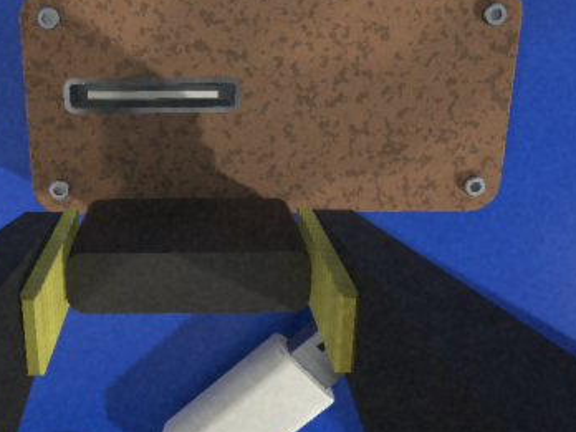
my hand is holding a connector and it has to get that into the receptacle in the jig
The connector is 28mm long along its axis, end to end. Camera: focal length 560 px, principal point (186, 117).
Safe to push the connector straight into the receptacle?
No. Shift the connector 8.5 mm to the left and 21.2 mm nearer to the camera. Then guide it straight in.
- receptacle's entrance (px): (152, 95)
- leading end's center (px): (188, 207)
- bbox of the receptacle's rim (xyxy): [68, 82, 235, 108]
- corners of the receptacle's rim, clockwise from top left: (68, 84), (235, 82), (235, 106), (70, 108)
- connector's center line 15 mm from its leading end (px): (188, 243)
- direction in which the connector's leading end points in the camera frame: [0.00, -0.23, 0.97]
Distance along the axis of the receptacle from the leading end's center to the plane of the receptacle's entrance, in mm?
Unclear when looking along the axis: roughly 0 to 7 mm. A look from the side would settle it.
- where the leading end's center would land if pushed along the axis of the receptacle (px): (188, 207)
